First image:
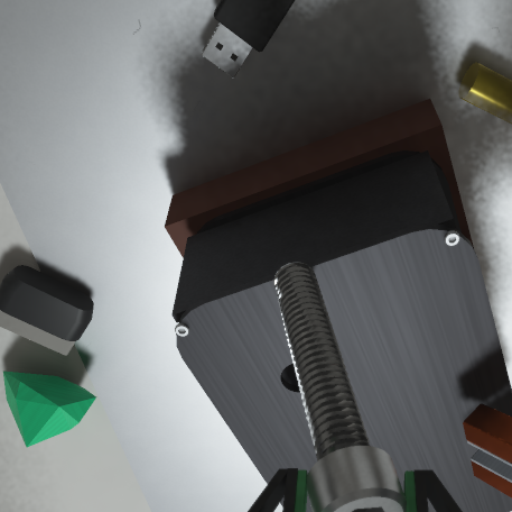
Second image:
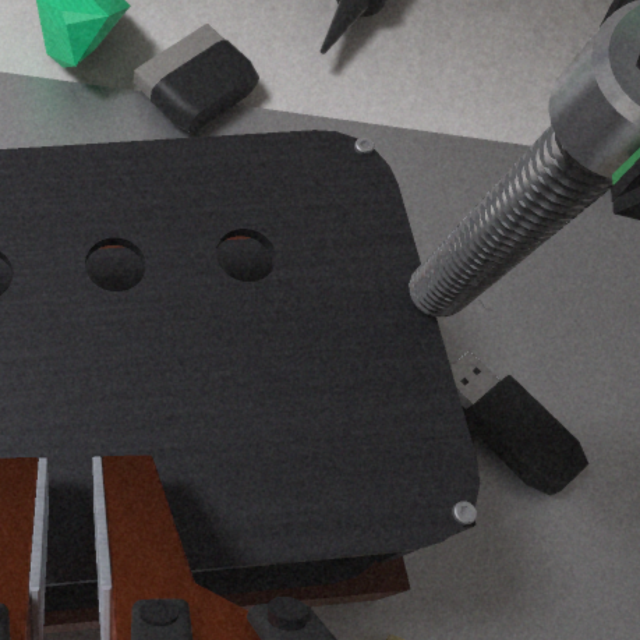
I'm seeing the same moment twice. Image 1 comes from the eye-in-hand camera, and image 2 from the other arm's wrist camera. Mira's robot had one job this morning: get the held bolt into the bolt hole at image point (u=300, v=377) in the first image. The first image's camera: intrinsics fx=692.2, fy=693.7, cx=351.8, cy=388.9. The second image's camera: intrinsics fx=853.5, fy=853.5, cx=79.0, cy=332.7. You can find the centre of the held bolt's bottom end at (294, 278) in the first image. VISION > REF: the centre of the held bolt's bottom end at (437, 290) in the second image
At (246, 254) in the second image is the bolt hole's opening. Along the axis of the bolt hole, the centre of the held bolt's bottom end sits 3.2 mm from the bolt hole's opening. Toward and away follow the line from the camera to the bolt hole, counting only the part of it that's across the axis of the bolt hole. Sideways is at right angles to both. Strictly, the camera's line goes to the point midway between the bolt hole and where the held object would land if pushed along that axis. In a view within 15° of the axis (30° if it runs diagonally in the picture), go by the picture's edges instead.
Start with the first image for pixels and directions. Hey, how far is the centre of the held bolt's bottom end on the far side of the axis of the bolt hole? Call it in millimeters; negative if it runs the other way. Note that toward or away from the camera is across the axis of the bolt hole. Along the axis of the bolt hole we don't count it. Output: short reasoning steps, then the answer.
The first image: tip at (294, 278), bolt hole at (300, 377)
The second image: tip at (437, 290), bolt hole at (246, 254)
Let g be the gap along the axis, d the offset away from the first image's camera, and s the offset to the right in the first image
s ≈ -1.0 mm
In the first image it looks -27.2 mm out along the axis: 0.65 g + 0.76 d = -27.2
In the second image it looks 38.0 mm across the axis (right is positive): -0.99 d + 0.17 s = 38.0
Solving: g = 3.2 mm, d = -38.6 mm
Answer: -38.6
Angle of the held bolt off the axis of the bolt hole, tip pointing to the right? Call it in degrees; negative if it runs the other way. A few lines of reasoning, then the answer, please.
Tip at (294, 278)
50 mm back along its center line: (331, 408)
If it were straight, that would be at (297, 402)
The difference has a component of 34.2 px to the right
At about 4.47 px/mm, that's 34.2 / 4.47 = 7.7 mm
Its back end leans asin(7.7 / 50) = 9° that way, so its tip points to the left
Answer: -9
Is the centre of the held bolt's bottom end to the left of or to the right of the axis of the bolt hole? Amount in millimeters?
Left, 1.0 mm
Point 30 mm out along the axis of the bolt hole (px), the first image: (302, 446)
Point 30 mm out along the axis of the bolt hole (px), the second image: (282, 173)
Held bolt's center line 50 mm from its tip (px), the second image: (553, 182)
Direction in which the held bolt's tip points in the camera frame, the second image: [0.06, 0.27, 0.96]
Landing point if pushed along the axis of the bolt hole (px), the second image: (431, 297)
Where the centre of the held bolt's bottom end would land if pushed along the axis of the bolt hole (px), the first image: (294, 272)
